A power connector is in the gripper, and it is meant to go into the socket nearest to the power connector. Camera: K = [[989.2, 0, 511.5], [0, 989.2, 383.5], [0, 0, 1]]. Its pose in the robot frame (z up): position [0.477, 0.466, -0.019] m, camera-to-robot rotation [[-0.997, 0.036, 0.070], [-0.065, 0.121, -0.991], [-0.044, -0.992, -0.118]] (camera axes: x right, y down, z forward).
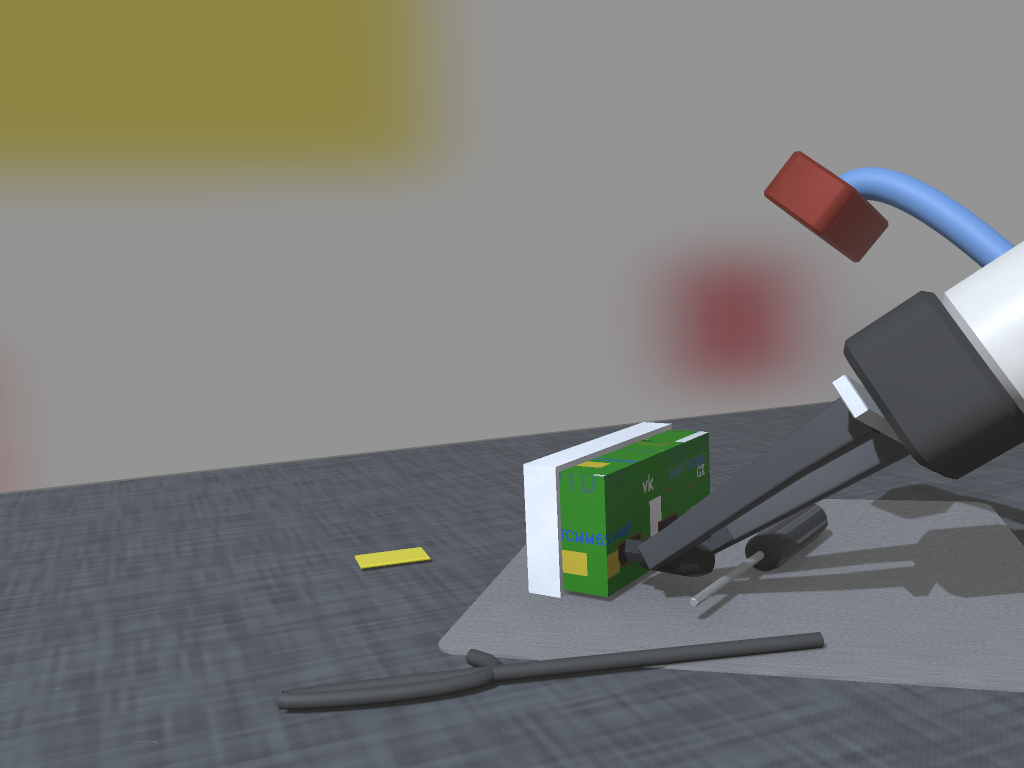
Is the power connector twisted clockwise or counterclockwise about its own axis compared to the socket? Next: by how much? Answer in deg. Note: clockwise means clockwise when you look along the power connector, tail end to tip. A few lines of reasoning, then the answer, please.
Across its tip, its midline runs from (635, 560) to (638, 539)
Matched to the socket, that would run from (637, 560) to (636, 540)
So it's rolled about 17° clockwise
Final answer: 17° clockwise

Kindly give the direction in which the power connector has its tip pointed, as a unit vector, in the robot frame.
[0.81, -0.59, -0.01]

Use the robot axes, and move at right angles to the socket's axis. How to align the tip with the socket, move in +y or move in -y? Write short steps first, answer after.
Move down in the image ≈ 0.6 mm, along [0.16, 0.27, -0.95]
Move away from the camera ≈ -2.0 mm, along [-0.47, -0.82, -0.32]
y: 0.6 × 0.27 + -2.0 × -0.82 = 1.8 mm
Final answer: +y

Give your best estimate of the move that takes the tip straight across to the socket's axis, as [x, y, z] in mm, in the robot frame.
[1.1, 1.8, 0.1]

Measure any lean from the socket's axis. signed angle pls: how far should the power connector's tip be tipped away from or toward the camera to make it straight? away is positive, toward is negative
-6°

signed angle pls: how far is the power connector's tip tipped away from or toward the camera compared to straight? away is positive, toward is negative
+6°

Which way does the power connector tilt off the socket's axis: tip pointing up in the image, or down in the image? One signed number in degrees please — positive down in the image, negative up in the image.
-2

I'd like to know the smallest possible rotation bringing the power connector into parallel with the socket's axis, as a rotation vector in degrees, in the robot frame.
[0, 0, 7]
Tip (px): (636, 550)
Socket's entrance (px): (629, 550)
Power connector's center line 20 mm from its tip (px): (674, 556)
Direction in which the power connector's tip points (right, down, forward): [-0.76, -0.04, 0.64]
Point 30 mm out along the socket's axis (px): (690, 558)
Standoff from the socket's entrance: 2.5 mm
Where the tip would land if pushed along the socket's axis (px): (631, 549)
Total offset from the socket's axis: 2.1 mm
